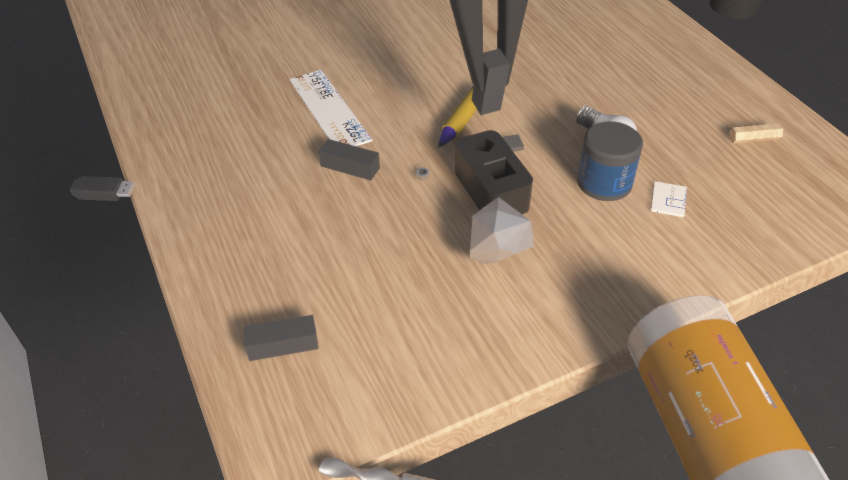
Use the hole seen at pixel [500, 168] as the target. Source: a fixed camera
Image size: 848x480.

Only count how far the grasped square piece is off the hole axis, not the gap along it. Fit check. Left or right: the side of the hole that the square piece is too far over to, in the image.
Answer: Left

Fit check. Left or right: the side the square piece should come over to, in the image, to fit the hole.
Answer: Right

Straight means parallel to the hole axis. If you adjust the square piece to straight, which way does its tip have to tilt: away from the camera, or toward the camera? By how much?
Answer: Toward the camera, 8 degrees

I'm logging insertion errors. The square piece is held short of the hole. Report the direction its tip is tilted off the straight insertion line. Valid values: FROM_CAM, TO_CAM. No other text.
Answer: FROM_CAM

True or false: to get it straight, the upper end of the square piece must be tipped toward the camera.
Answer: False

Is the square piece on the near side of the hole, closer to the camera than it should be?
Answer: No

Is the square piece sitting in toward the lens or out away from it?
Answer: out

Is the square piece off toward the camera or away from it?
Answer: away

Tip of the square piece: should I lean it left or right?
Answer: Right.

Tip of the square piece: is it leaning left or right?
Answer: Left.
